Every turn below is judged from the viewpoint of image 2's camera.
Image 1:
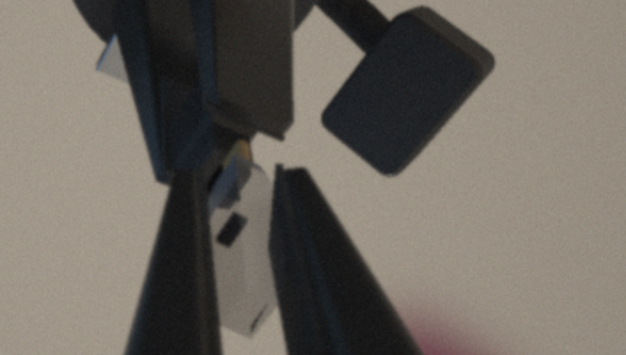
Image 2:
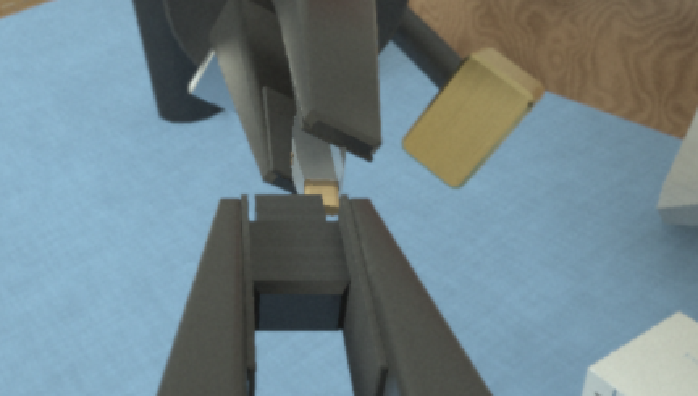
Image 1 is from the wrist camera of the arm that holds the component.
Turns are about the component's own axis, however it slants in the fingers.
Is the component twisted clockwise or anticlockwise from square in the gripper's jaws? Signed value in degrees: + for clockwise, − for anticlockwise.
-29

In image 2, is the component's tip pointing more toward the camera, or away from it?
Toward

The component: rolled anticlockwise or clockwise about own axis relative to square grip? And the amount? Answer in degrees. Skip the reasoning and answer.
29° anticlockwise
